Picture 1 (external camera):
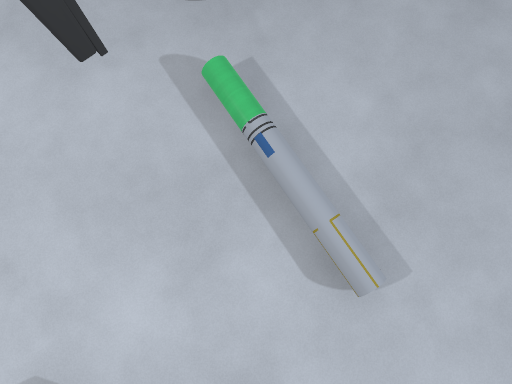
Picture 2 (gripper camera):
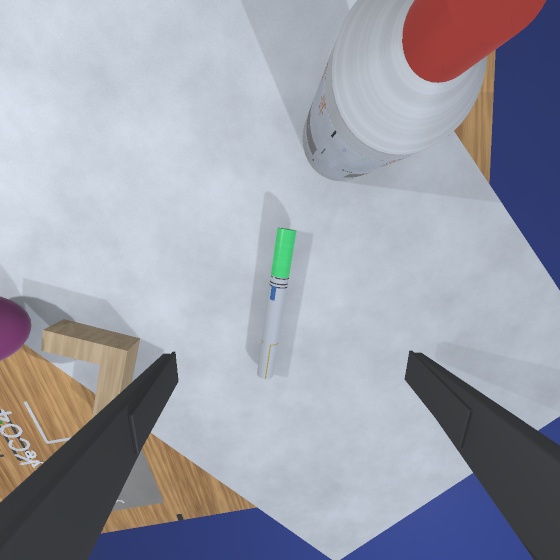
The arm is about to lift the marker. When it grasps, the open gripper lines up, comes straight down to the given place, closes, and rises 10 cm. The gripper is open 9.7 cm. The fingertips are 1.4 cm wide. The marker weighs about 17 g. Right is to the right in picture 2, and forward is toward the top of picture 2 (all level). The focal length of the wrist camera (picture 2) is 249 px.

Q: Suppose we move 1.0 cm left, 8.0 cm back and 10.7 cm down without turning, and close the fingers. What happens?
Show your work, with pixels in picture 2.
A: Open fingertips: [218, 373] and [324, 372]
Their height above the table: 2.0 cm
Way in: clear.
Between the pads: nothing. They close 0.4 cm short of it.
Answer: The fingers miss it, and close on air.

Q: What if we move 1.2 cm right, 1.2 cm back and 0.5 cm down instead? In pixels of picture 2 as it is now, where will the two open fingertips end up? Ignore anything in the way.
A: [211, 383] and [421, 381]

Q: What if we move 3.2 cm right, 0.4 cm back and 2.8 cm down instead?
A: [257, 341] and [435, 340]
